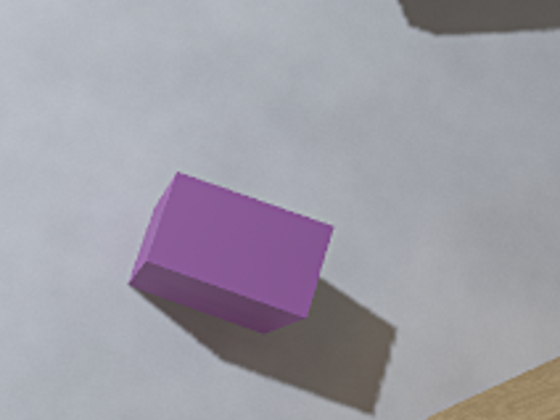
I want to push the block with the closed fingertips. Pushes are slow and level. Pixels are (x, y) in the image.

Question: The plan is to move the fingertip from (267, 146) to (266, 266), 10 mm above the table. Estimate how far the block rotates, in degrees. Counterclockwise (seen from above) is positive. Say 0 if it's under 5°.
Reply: -23
